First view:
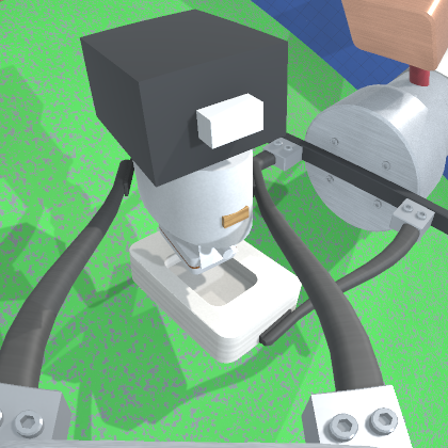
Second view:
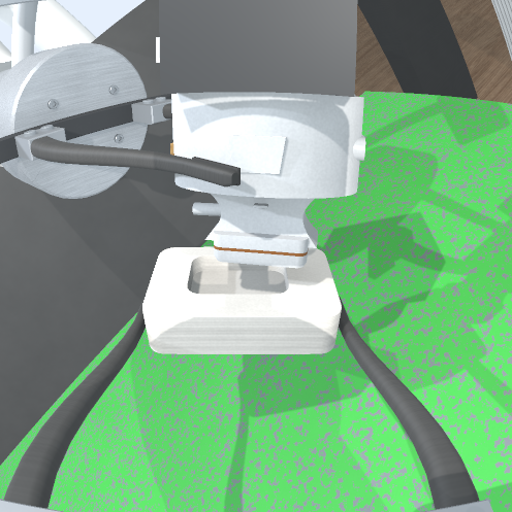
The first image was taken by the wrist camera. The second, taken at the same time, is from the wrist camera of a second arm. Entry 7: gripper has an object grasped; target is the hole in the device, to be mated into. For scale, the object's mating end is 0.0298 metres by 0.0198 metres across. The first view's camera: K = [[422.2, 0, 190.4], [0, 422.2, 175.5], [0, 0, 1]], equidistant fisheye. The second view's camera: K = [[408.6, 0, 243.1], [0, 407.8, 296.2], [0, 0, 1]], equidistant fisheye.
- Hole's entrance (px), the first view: (210, 270)
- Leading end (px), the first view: (197, 243)
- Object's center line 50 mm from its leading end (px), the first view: (184, 132)
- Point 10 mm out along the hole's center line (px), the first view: (211, 251)
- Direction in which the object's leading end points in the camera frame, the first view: [0.09, 0.81, 0.59]
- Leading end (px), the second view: (263, 253)
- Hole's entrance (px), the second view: (238, 273)
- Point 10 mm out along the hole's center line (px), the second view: (238, 248)
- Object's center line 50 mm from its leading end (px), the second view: (265, 101)
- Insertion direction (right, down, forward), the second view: [0.00, 0.80, 0.60]
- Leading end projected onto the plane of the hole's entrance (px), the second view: (262, 273)
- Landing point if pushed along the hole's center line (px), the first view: (196, 259)
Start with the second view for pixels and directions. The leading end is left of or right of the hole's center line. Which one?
Right
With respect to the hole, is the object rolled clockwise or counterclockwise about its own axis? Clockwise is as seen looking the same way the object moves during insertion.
Clockwise
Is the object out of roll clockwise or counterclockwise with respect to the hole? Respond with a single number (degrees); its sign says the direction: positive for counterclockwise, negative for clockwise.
-10.9
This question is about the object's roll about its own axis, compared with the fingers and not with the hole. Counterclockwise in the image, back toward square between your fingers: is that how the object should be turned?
No
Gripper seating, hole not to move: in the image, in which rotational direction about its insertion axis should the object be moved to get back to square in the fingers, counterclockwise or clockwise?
Clockwise
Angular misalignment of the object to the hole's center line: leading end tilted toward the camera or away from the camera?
Toward
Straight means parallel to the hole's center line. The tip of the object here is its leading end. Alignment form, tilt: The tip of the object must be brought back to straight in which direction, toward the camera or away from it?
The tip must be brought back 7.2° away from the camera.
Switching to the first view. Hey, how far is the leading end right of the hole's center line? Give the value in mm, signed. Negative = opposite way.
-6
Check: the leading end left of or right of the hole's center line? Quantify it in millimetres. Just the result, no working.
Left, 6 mm
